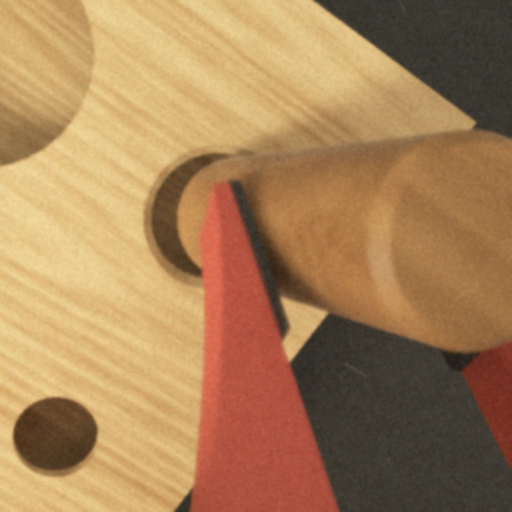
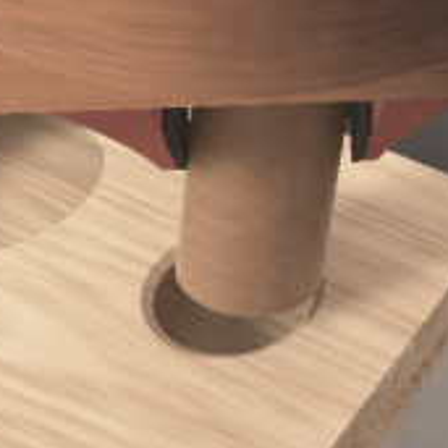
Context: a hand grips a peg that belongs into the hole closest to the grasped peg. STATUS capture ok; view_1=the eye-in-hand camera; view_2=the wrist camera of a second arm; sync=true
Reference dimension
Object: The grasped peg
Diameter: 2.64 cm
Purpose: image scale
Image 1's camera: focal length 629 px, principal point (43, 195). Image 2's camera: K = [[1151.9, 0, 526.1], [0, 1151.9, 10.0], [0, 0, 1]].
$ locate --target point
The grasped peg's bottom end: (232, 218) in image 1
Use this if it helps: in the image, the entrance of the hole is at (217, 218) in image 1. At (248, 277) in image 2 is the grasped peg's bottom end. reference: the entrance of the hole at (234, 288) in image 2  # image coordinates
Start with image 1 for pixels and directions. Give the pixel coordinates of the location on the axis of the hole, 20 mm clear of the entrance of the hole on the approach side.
(247, 237)
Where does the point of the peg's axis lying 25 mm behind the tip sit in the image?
(294, 224)
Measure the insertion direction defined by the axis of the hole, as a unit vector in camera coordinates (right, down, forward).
[-0.01, -0.15, 0.99]
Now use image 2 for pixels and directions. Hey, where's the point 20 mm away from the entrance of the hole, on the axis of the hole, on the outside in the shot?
(230, 207)
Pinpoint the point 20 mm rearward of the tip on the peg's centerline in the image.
(261, 185)
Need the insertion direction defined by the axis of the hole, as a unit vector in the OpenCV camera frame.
[-0.10, 0.84, 0.53]
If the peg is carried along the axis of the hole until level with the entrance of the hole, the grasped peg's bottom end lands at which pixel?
(249, 286)
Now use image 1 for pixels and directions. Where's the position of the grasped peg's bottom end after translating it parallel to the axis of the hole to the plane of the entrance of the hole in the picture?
(229, 216)
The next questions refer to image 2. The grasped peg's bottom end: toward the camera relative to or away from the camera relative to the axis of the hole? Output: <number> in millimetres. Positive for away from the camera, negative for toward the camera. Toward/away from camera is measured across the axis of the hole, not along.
0.2
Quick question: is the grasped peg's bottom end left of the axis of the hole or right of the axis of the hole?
Right
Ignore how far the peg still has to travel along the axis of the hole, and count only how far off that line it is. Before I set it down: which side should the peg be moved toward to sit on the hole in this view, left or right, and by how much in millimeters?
Left, 2.7 millimeters
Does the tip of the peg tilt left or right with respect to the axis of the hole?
Left
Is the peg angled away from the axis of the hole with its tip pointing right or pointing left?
Left
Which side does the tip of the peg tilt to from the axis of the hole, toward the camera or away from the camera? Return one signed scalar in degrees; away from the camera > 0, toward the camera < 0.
-8
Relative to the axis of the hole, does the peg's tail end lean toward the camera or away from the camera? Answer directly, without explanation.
Away
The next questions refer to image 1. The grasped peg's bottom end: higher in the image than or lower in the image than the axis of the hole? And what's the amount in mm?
Higher, 0.4 mm
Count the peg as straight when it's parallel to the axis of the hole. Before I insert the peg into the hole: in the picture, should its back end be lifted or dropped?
Dropped
